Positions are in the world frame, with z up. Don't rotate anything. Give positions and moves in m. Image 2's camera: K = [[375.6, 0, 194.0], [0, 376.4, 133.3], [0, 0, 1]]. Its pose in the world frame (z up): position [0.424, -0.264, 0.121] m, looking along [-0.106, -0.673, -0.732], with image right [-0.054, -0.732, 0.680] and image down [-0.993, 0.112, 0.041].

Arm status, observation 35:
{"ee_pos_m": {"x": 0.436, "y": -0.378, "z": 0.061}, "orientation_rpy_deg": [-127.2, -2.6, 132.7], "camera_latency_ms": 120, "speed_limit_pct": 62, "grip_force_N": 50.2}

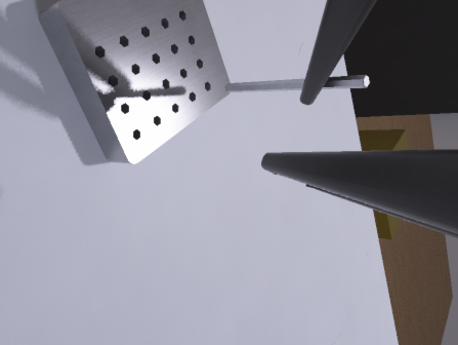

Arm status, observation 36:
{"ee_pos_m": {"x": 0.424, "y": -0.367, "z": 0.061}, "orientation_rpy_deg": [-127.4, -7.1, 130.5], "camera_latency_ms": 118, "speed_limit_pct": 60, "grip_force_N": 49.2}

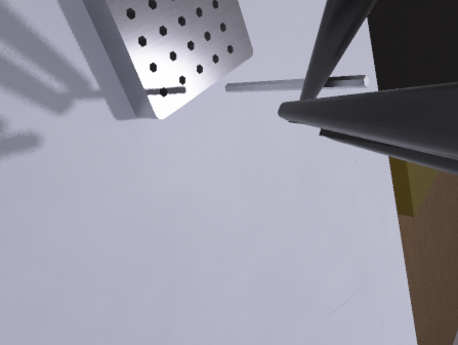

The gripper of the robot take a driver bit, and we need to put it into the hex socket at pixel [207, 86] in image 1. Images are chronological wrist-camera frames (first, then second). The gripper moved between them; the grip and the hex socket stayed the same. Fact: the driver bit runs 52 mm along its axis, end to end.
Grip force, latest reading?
49.2 N
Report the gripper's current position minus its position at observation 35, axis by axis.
{"x": -0.012, "y": 0.011, "z": 0.000}
